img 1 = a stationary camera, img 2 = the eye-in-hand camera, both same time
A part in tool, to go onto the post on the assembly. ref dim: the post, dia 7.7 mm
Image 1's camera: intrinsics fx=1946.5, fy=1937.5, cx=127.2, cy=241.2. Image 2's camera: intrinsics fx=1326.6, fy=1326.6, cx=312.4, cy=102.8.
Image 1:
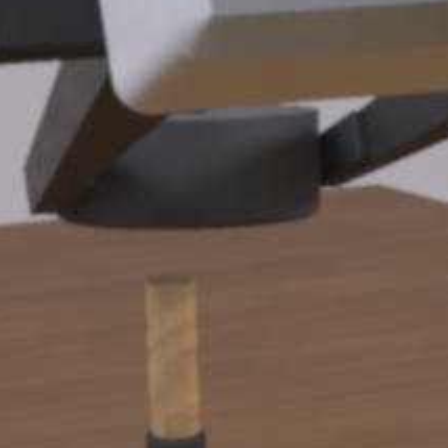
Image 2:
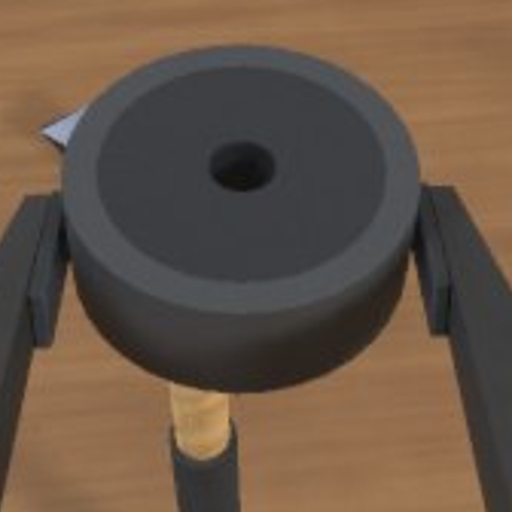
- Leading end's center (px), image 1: x=187, y=214
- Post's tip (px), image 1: x=169, y=280
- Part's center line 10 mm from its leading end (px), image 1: x=186, y=153
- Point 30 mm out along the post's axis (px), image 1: x=163, y=92
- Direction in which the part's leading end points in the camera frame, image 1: [0.03, 0.99, 0.12]
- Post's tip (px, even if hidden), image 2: x=195, y=343
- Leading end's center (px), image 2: x=240, y=253
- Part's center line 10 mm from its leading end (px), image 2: x=241, y=202
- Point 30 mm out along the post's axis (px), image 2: x=182, y=203
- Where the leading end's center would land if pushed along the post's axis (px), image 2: x=242, y=291
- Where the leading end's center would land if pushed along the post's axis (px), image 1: x=189, y=268

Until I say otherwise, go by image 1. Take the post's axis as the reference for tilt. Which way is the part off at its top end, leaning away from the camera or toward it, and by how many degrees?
Away from the camera, 3.6°

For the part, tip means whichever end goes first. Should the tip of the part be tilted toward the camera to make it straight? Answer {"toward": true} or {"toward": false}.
{"toward": false}

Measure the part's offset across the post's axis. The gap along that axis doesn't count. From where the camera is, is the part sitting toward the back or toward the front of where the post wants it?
back

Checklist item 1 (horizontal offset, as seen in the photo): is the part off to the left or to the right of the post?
Right

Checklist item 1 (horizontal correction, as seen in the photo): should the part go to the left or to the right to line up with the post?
Left

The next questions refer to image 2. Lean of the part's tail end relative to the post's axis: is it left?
No
